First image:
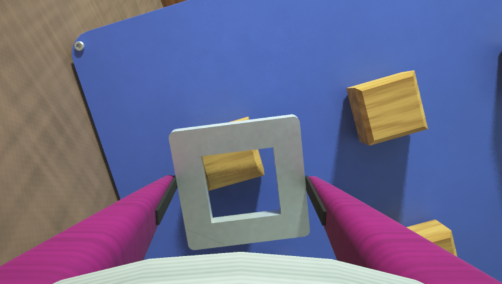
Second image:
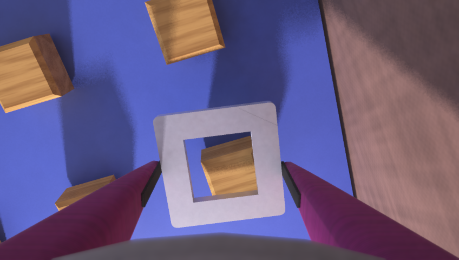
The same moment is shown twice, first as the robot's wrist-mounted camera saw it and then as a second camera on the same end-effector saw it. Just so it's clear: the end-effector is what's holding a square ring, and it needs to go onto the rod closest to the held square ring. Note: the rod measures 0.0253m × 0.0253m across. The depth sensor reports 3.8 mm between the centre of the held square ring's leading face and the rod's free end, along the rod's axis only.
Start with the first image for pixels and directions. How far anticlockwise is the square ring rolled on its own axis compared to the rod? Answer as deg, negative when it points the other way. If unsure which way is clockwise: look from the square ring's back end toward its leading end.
-9.1
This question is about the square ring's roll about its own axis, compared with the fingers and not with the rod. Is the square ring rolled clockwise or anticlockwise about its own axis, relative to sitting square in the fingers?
Anticlockwise
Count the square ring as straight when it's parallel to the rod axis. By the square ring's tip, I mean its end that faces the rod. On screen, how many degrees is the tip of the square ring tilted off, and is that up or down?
6.3°, up
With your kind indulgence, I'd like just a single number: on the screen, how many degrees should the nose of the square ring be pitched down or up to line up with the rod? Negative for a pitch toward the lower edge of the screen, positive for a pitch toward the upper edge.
-6.3°
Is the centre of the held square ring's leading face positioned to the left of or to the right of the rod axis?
Right
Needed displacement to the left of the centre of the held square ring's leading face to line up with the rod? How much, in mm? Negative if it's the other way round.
6.2
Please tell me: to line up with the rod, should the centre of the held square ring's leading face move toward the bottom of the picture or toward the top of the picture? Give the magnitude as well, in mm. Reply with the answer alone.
Up, 10.2 mm
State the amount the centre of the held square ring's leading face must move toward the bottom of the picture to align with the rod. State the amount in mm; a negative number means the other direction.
-10.2
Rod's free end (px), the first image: (227, 155)
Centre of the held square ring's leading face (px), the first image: (241, 181)
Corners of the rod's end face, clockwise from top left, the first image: (195, 138), (244, 124), (258, 172), (210, 186)
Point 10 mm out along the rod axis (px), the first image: (225, 160)
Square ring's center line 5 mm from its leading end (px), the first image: (241, 186)
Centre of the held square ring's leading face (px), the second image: (221, 163)
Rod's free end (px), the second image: (234, 180)
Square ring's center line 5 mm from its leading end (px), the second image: (221, 167)
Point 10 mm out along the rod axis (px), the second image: (236, 190)
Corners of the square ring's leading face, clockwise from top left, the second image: (154, 114), (273, 99), (283, 209), (173, 222)
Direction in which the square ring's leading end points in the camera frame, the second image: [-0.02, -0.24, 0.97]
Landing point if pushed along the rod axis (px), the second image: (221, 160)
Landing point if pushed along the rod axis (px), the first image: (242, 179)
